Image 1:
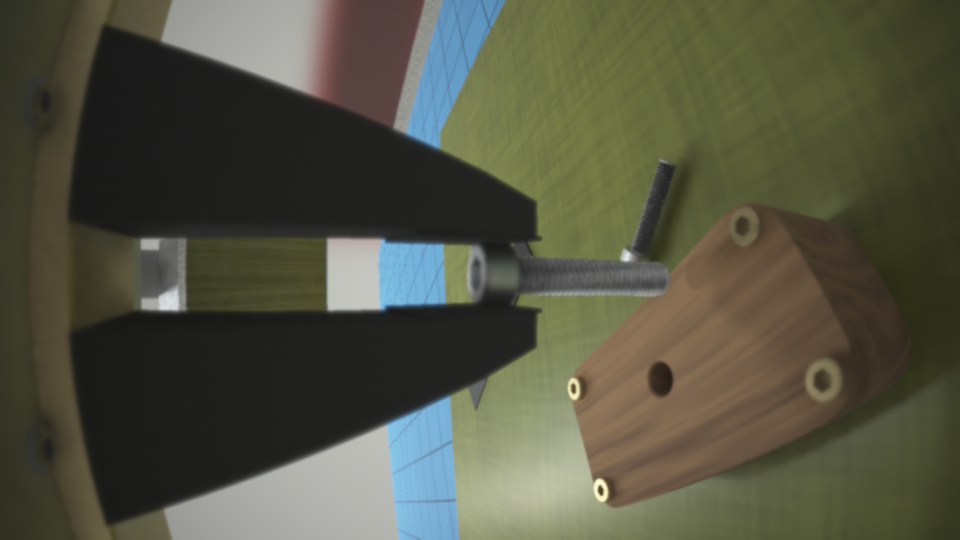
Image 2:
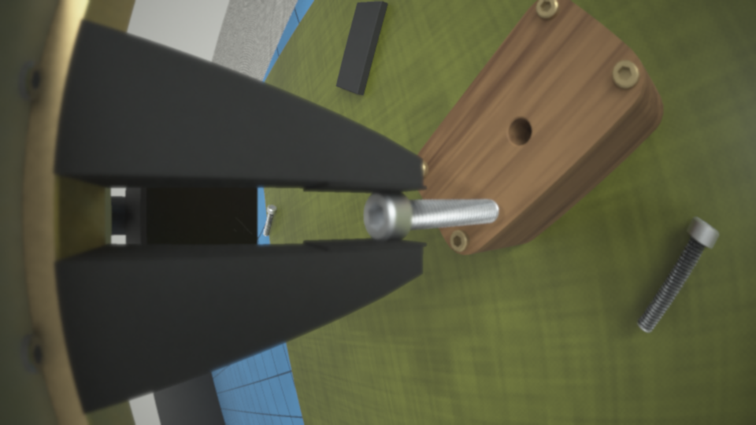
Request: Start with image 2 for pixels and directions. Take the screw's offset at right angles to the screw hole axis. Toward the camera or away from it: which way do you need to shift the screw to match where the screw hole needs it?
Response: Toward

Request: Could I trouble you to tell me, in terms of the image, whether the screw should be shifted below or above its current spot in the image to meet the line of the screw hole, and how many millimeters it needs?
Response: Above, 20.8 mm

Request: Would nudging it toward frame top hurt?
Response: No
